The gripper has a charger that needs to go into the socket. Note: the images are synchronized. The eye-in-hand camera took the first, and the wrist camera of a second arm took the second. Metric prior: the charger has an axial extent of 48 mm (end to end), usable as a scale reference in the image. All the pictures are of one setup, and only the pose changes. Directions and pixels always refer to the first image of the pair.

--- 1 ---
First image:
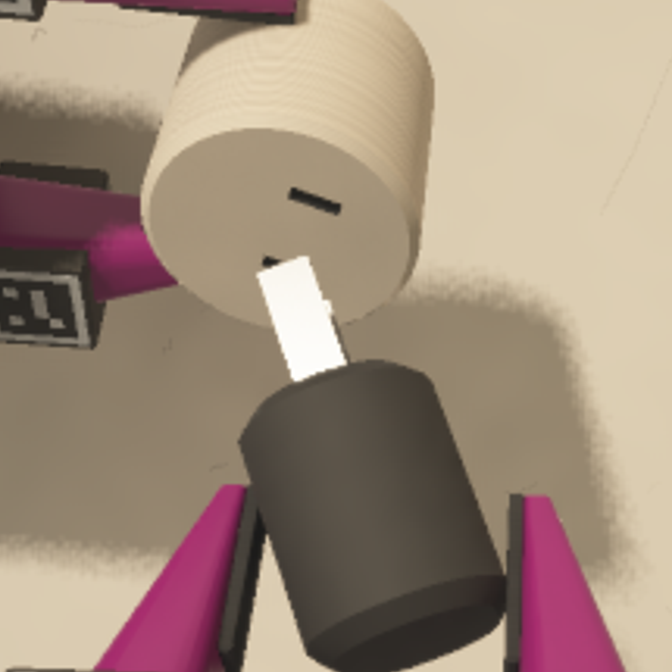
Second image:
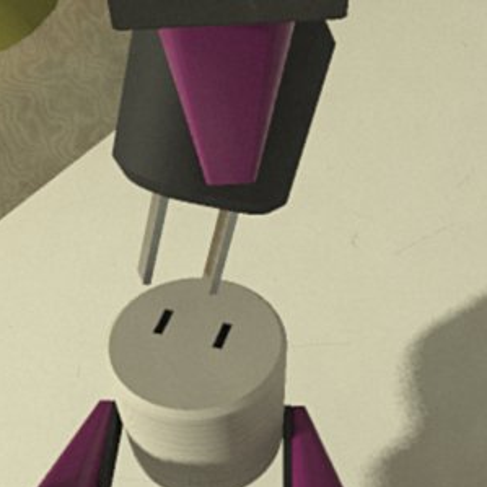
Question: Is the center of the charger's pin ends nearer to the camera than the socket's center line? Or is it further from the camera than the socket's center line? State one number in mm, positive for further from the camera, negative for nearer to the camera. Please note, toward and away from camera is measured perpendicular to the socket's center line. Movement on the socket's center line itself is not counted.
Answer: -2

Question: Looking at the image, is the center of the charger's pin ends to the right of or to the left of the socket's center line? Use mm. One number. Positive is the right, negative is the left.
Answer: 0

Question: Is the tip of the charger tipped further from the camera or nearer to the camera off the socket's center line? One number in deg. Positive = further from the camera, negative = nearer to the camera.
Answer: -14
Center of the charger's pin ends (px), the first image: [294, 287]

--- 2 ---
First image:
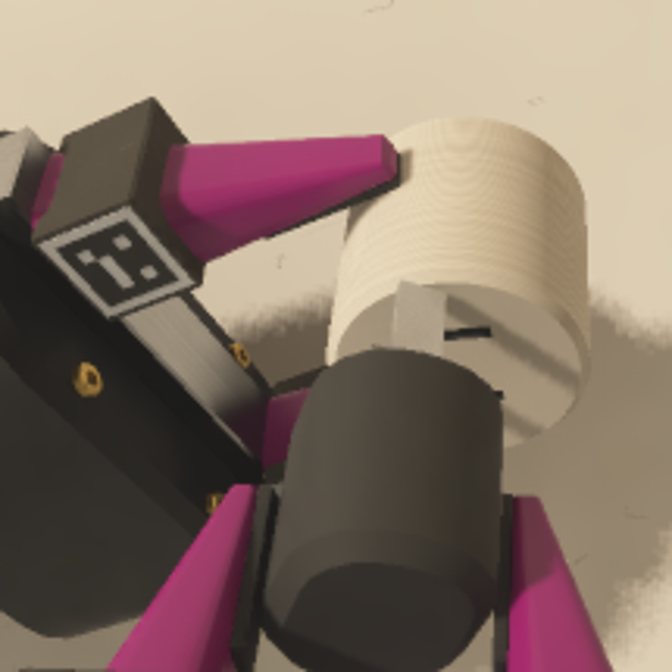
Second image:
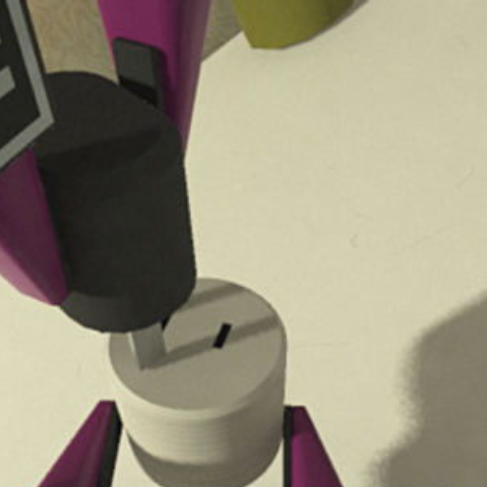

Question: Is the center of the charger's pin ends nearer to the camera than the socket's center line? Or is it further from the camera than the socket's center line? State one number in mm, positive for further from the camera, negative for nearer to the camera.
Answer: -8

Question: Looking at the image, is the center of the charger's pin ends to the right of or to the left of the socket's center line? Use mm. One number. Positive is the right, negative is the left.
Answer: -10

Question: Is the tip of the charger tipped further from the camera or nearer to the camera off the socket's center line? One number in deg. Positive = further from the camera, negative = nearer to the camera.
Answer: 0
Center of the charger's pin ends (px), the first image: [406, 320]

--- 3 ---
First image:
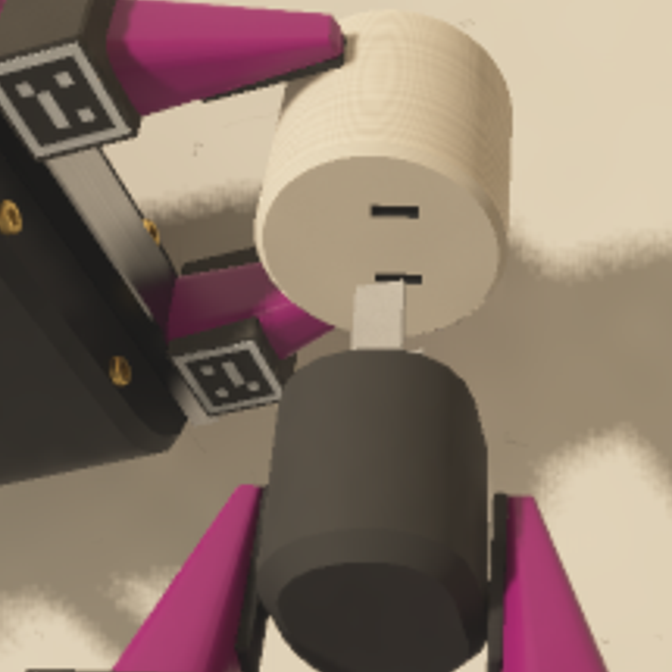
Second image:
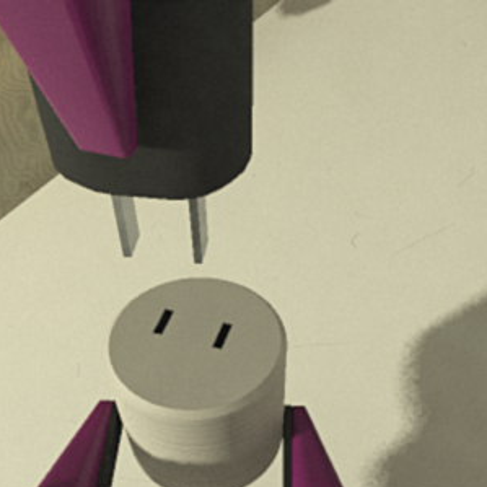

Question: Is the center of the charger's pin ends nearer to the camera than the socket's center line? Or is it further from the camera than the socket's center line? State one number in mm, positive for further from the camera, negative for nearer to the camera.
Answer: -4

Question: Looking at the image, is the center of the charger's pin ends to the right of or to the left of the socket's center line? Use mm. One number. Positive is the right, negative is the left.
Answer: 1
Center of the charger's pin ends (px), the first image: [392, 320]

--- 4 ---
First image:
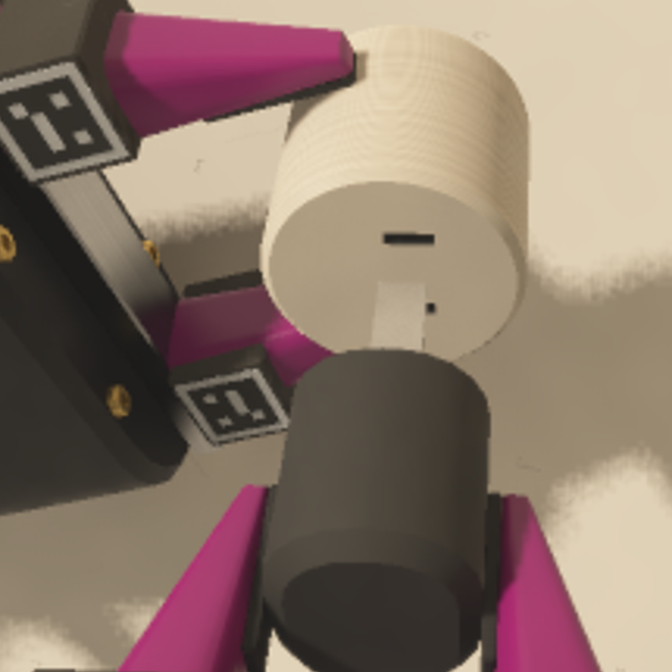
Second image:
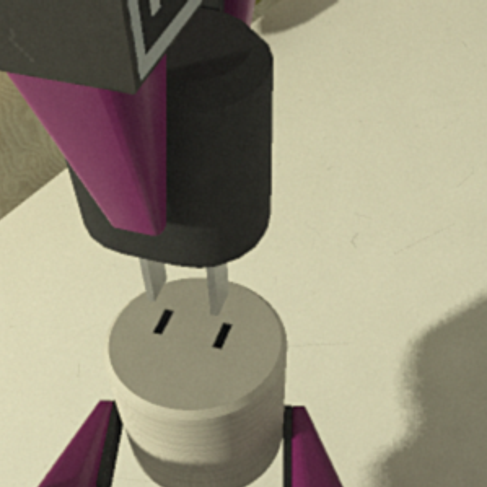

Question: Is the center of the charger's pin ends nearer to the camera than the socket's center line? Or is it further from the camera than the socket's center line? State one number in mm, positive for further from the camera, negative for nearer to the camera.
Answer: 0

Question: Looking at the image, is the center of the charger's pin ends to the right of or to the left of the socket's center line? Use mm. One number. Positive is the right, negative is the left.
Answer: 0

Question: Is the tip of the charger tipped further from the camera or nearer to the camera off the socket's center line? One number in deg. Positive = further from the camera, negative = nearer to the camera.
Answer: 0
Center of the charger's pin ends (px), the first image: [405, 320]

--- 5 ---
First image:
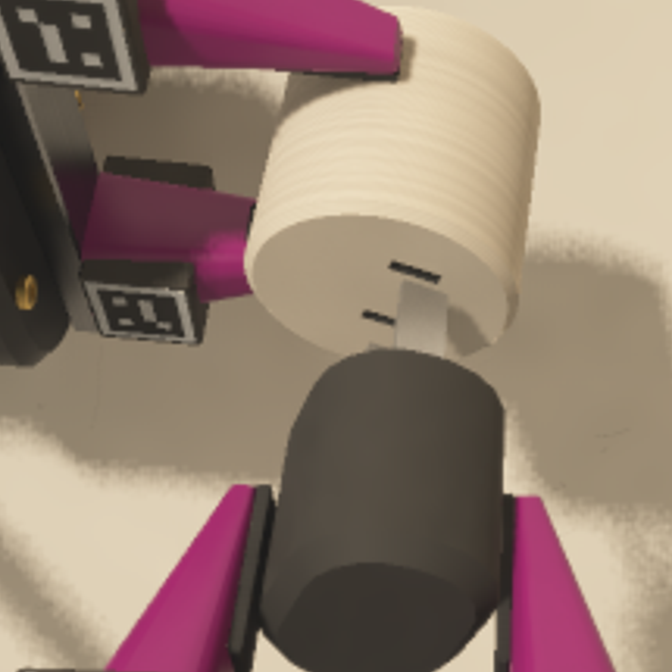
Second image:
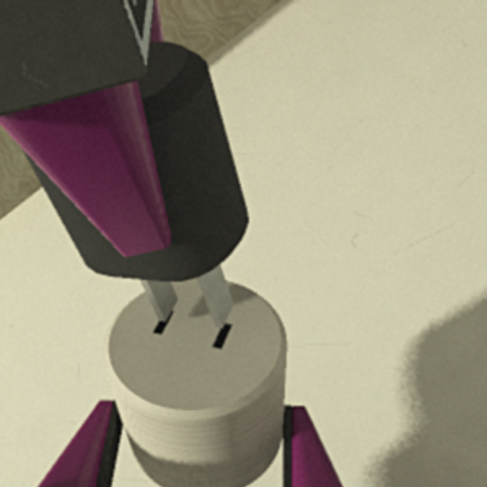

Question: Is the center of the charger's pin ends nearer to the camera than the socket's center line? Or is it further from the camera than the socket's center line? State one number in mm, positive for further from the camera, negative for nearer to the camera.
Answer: 1

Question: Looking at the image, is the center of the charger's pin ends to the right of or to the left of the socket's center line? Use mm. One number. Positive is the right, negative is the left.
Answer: 1

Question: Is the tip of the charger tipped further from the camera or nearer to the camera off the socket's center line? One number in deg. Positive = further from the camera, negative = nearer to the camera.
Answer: 12
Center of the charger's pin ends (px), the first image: [406, 320]

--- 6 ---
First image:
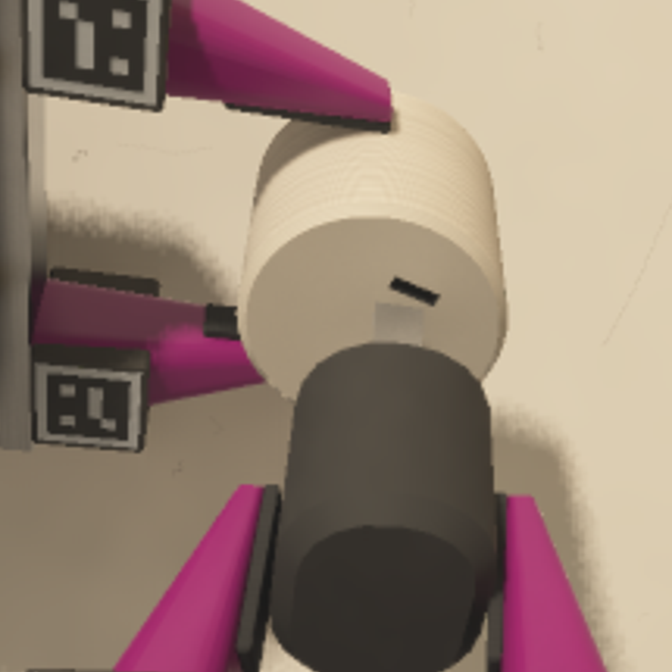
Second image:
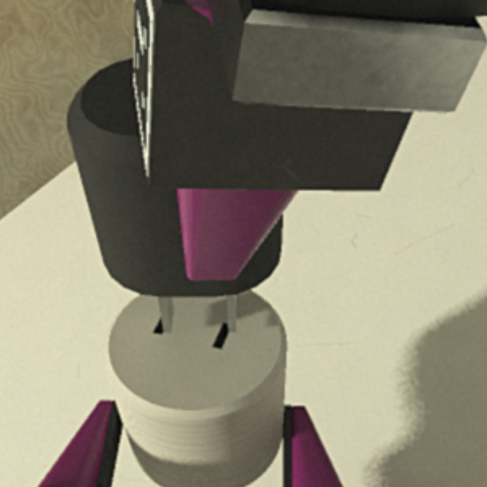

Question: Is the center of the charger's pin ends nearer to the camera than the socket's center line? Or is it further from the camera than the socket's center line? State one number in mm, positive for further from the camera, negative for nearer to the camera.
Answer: 2

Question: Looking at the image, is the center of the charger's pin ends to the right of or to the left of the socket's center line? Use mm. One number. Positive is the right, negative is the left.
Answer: 0

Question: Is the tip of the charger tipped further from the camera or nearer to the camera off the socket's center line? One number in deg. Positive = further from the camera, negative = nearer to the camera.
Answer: 0
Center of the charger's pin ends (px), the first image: [392, 346]
